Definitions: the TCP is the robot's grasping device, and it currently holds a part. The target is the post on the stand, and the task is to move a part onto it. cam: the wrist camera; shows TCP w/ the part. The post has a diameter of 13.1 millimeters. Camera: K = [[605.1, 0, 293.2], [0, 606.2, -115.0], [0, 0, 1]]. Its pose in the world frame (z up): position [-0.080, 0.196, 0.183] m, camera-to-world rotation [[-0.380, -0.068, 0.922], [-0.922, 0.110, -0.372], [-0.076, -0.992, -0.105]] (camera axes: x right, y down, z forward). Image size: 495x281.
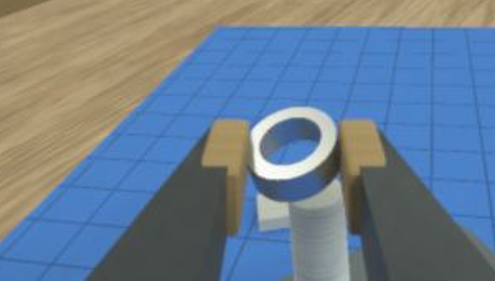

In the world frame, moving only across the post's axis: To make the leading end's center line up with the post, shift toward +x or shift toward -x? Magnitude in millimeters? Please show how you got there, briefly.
Move to the right ≈ 3.5 mm, along [-0.36, -0.93, 0.00]
Move away from the viewer ≈ 7.8 mm, along [0.93, -0.36, 0.00]
x: 3.5 × -0.36 + 7.8 × 0.93 = 6.0 mm
Final answer: 6.0 mm +x
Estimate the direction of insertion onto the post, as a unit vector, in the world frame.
[0.00, 0.00, -1.00]
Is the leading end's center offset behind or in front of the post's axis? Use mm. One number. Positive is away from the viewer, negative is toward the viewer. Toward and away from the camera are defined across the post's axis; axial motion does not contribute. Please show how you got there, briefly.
Leading end at [297, 164], post at [315, 191]
Gap along the axis ≈ 11.5 mm
Pushed straight on, it lands at [301, 214]
Its miss has a component of 21.7 px toward the viewer
Scale that way ≈ 2.79 px/mm
Offset = 21.7 / 2.79 = 7.8 mm
Final answer: -7.8
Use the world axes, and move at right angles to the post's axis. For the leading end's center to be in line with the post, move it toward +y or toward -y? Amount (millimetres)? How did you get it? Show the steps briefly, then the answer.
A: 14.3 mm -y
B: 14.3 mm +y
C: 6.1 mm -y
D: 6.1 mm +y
Move to the right ≈ 3.5 mm, along [-0.36, -0.93, 0.00]
Move away from the viewer ≈ 7.8 mm, along [0.93, -0.36, 0.00]
y: 3.5 × -0.93 + 7.8 × -0.36 = -6.1 mm
Final answer: C
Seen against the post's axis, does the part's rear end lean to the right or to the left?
Left
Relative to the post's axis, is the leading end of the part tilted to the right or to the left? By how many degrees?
10° right
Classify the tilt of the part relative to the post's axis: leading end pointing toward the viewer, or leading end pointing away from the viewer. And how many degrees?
13° away
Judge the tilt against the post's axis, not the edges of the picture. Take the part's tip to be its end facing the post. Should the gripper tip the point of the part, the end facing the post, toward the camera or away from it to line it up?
Toward the camera
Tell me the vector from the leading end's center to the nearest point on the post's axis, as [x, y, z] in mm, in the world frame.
[6.0, -6.1, 0.0]
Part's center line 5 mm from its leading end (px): [291, 146]
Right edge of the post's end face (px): [343, 188]
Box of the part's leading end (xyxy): [252, 130, 342, 203]
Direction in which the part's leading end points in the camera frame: [0.24, 0.92, 0.32]
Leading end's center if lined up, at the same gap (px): [311, 143]
